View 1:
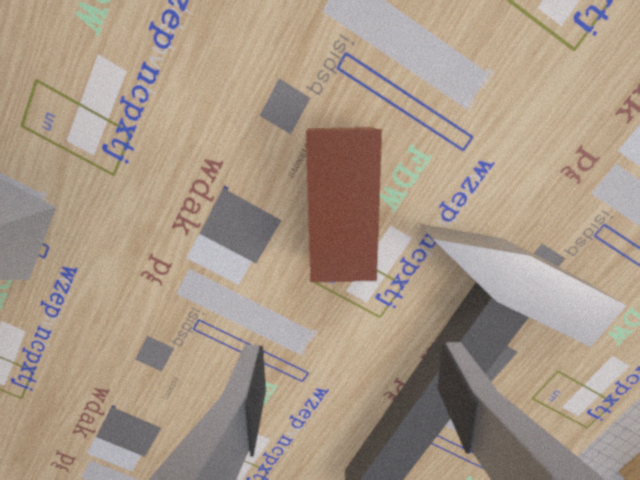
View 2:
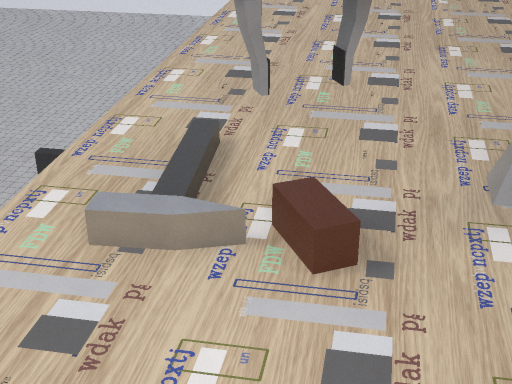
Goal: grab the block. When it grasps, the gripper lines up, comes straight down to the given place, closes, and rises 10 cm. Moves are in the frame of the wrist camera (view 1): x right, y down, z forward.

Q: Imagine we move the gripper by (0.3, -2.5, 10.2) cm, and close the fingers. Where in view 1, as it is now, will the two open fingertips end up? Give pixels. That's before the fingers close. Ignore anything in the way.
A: (295, 268) and (390, 267)

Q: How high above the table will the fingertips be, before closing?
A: 1.0 cm

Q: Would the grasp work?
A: Yes

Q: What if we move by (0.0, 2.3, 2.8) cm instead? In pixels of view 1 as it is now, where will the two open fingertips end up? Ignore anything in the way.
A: (275, 400) and (417, 398)
